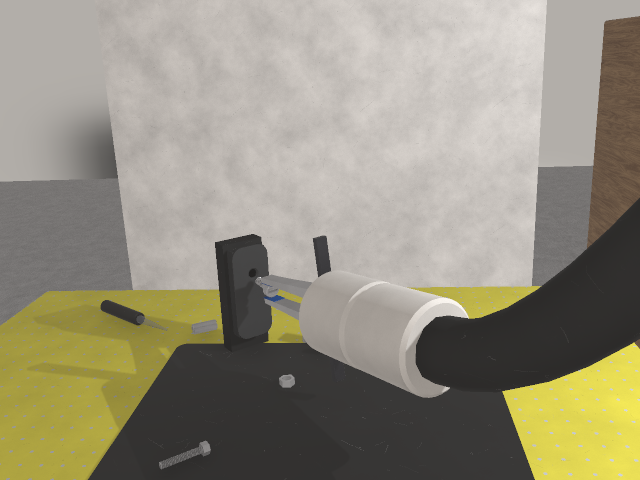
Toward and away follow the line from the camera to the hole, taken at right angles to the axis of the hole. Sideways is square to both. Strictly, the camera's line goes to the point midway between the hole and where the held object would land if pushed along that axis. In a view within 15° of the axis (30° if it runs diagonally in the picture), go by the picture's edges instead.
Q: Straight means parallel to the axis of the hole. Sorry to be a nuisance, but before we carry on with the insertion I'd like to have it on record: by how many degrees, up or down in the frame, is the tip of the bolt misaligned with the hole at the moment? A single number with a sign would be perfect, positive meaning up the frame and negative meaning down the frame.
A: +6°
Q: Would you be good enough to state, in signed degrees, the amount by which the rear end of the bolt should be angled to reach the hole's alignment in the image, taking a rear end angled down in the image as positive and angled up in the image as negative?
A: -6°
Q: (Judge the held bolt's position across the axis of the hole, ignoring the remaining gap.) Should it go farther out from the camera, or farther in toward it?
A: Farther in toward the camera, 4 mm.
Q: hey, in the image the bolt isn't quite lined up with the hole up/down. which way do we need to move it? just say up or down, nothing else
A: up
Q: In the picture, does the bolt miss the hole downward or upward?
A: It misses downward in the picture.
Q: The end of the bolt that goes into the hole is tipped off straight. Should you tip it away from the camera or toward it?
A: away
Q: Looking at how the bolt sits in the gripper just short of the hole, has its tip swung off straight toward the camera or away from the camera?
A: Its tip has swung 6° toward the camera.
